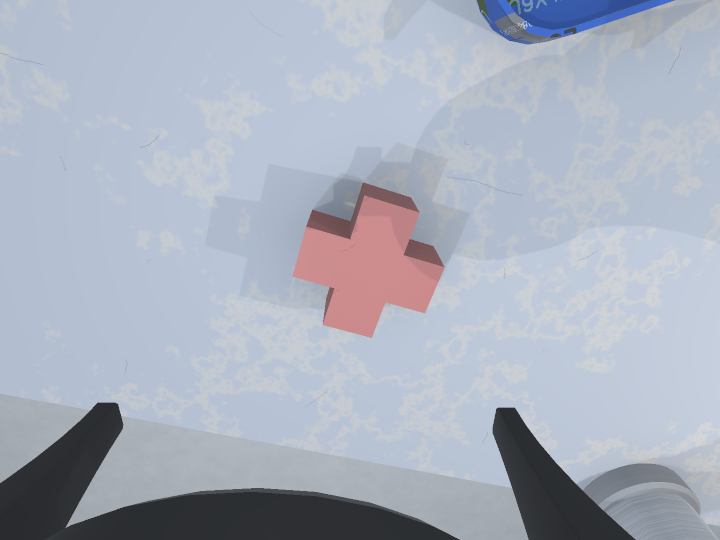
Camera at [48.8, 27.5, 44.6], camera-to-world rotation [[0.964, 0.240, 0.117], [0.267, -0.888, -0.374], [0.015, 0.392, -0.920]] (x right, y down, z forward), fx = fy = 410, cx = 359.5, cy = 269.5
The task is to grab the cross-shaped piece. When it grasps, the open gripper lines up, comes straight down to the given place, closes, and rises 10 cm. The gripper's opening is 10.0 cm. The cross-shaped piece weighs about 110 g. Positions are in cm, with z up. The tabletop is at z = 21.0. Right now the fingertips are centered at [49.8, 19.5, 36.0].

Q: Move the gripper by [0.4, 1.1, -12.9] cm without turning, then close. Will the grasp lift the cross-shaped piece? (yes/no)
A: yes

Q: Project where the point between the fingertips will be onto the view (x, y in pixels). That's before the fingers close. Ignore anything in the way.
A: [343, 233]
